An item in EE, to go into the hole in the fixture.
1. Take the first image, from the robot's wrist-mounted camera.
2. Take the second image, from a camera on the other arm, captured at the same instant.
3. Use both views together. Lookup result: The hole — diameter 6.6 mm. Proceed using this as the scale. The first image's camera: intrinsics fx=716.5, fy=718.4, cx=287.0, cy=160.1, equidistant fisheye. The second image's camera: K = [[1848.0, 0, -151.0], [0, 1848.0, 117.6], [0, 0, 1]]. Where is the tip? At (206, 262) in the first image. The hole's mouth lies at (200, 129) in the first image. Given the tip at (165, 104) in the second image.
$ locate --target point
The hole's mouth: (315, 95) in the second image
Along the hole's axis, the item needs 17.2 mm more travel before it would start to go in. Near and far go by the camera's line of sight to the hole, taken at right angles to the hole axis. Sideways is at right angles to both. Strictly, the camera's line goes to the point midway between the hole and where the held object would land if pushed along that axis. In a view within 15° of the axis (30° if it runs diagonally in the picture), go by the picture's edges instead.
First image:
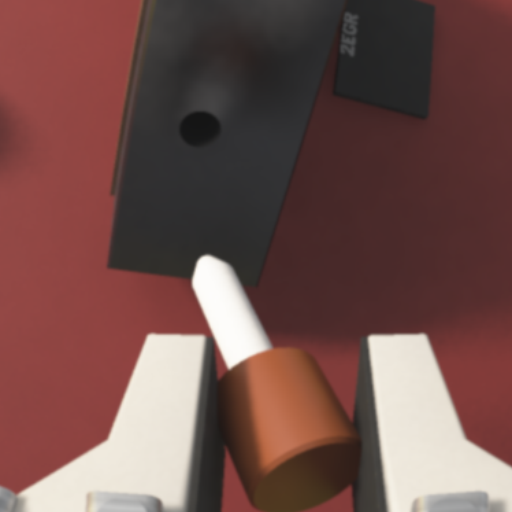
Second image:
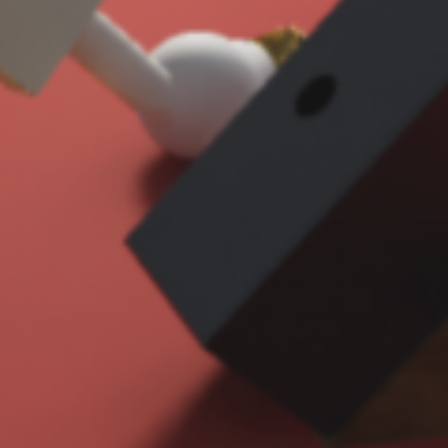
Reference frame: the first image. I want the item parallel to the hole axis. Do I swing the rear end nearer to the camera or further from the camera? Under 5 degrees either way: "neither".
neither
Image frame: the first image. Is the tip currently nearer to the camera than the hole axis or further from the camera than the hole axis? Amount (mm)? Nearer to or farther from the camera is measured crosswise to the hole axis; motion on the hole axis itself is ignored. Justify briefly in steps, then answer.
The first image: tip at (206, 262), hole at (200, 129)
The second image: tip at (165, 104), hole at (315, 95)
Let g be the gap along the axis, d the offset away from the first image's camera, and s the offset to the right in the first image
s ≈ -0.3 mm
In the first image it looks 19.4 mm out along the axis: 0.5 g + 0.87 d = 19.4
In the second image it looks 12.7 mm out along the axis: 0.82 g - 0.13 d - 0.55 s = 12.7
Solving: g = 17.3 mm, d = 12.4 mm
Final answer: further, 12.4 mm
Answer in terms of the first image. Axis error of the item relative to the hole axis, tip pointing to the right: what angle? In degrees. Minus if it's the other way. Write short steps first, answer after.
Tip at (206, 262)
30 mm back along its center line: (280, 420)
If it were straight, that would be at (218, 429)
The difference has a component of 62.9 px to the right
At about 8.63 px/mm, that's 62.9 / 8.63 = 7.3 mm
Its rear end leans asin(7.3 / 30) = 14° that way, so its tip points to the left
Final answer: -14
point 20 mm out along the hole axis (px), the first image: (204, 204)
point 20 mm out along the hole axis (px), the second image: (208, 6)
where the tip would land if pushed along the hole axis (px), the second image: (257, 178)
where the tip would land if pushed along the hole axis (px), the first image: (202, 195)
